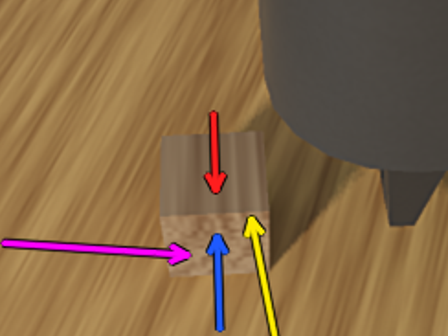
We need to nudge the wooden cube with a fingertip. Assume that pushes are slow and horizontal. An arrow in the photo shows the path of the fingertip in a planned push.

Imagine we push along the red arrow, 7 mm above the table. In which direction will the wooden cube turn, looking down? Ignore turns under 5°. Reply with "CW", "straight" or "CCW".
straight
